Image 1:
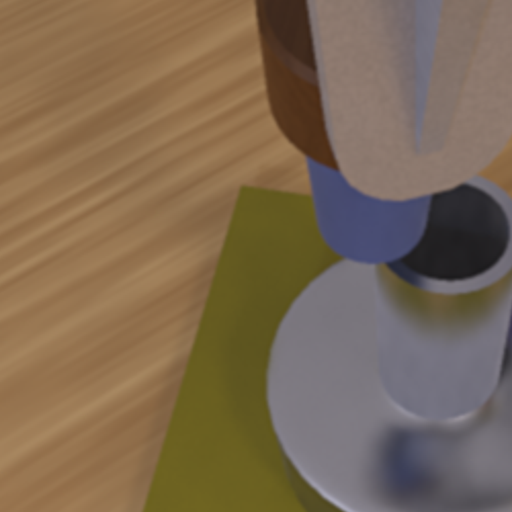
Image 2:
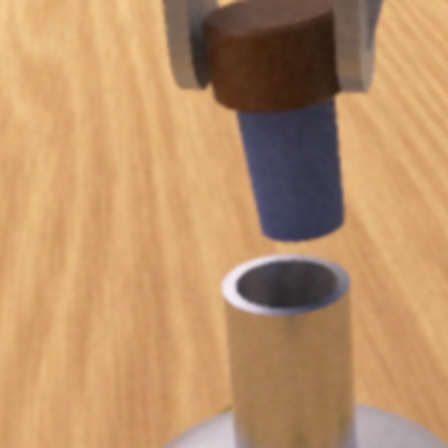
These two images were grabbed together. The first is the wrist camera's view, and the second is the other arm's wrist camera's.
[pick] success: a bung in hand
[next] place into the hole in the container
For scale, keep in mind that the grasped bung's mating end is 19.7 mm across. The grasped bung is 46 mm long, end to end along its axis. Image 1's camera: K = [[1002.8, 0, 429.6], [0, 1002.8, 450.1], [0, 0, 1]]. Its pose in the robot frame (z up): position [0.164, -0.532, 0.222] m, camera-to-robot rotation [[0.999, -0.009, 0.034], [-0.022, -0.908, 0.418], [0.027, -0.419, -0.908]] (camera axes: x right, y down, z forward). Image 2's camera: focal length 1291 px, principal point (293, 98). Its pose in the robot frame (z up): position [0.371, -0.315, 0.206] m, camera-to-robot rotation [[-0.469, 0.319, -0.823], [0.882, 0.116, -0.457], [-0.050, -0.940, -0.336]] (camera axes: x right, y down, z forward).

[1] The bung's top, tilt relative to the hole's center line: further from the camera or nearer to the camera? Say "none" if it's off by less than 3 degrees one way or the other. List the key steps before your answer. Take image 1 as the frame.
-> If it were straight, the bung would be seen about 38° from end-on
It's seen about 33° from end-on
Its top leans 38 - 33 = 5° nearer to the camera, so its tip points further from the camera
Answer: nearer
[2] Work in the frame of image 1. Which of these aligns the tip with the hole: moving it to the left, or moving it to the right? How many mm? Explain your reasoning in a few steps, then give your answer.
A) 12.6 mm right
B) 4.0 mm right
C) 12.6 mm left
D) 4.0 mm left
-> Tip at (371, 216), hole at (448, 229)
Gap along the axis ≈ 6.9 mm
Pushed straight in, it lands at (372, 242)
Its miss has a component of 75.8 px to the left
Scale that way ≈ 6.02 px/mm
Offset = 75.8 / 6.02 = 12.6 mm
Answer: A
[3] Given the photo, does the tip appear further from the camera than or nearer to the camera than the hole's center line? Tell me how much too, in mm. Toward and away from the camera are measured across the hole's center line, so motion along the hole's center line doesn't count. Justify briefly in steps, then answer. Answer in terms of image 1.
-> Image 1: tip at (371, 216), hole at (448, 229)
Image 2: tip at (303, 223), hole at (286, 283)
Let g be the gap along the axis, d the offset away from image 1's camera, and s the offset to the right in image 1
s ≈ -12.6 mm
In image 1 it looks 1.3 mm out along the axis: 0.61 g + 0.79 d + 0.05 s = 1.3
In image 2 it looks 11.9 mm out along the axis: 0.88 g - 0.24 d - 0.4 s = 11.9
Solving: g = 7.0 mm, d = -3.0 mm
Answer: 3.0 mm nearer
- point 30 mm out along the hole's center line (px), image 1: (458, 97)
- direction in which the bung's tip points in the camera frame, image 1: [-0.06, 0.34, 0.94]
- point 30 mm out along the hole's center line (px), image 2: (278, 141)
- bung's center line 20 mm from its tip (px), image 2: (289, 132)
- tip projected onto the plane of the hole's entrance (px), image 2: (304, 254)
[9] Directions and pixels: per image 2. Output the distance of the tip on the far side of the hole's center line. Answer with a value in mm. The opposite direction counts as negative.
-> 12.3
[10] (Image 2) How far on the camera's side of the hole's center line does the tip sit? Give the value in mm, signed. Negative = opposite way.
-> -12.3
